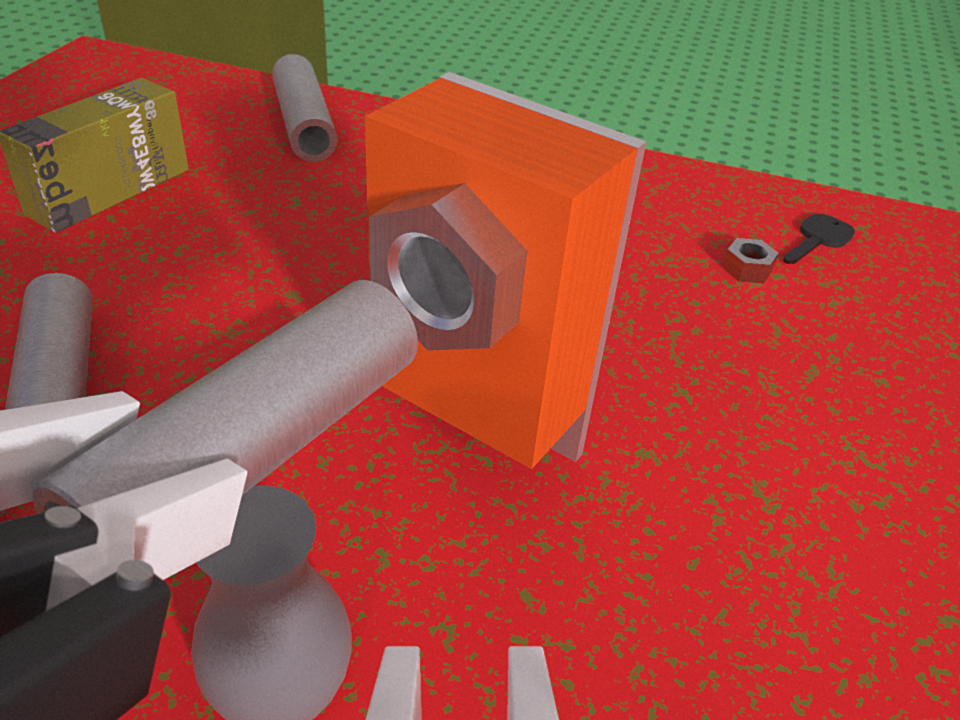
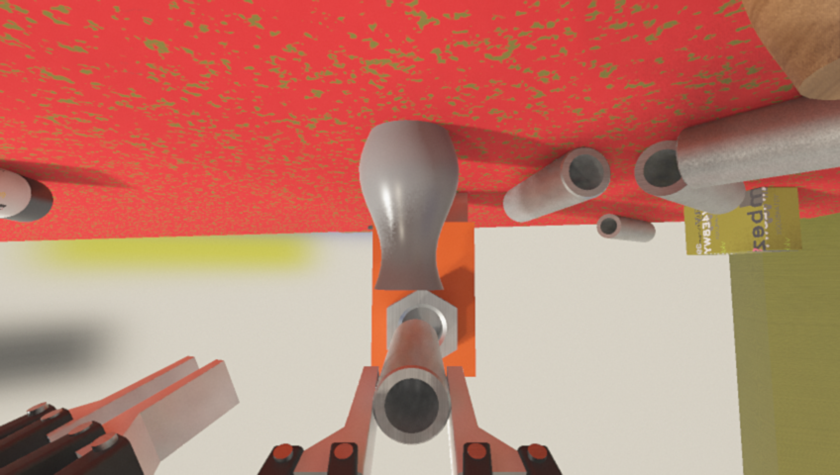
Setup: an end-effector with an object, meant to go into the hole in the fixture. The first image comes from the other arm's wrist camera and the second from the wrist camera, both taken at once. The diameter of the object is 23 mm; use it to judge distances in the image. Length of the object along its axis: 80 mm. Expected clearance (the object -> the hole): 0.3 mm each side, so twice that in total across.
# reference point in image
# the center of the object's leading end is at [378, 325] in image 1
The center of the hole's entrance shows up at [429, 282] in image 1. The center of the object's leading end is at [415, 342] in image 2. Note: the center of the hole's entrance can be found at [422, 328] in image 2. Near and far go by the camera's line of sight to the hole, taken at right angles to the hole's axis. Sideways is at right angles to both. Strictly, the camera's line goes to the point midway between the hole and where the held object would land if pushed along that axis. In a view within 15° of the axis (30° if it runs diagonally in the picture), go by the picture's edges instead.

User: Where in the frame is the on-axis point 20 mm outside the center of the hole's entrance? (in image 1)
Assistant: [378, 320]

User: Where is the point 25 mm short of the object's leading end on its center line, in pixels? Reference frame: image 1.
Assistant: [302, 378]

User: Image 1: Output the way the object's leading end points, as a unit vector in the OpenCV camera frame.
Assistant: [0.56, -0.48, 0.67]

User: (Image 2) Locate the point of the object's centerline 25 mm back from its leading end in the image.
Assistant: [414, 355]

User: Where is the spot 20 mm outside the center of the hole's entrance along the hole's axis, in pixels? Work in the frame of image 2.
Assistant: [422, 334]

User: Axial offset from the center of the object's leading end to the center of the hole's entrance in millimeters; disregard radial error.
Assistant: 24.5 mm

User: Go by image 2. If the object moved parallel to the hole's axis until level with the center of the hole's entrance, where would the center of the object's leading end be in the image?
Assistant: [415, 334]

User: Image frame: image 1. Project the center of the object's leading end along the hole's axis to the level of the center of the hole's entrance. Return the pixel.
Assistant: [441, 277]

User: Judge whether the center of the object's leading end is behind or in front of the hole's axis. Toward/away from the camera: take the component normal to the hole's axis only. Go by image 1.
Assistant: in front

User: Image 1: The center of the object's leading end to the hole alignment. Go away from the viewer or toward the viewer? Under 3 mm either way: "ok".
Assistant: away

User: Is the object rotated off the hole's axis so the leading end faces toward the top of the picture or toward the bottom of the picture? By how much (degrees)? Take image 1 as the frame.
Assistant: 1.2° down

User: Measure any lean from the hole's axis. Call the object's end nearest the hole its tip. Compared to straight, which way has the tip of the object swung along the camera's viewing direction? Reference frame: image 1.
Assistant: Away from the camera

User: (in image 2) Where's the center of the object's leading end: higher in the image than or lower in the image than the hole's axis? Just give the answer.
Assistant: lower

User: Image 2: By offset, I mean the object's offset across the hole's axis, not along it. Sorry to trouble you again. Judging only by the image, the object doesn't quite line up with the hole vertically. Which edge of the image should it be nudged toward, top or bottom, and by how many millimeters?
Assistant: Top, 3.2 mm
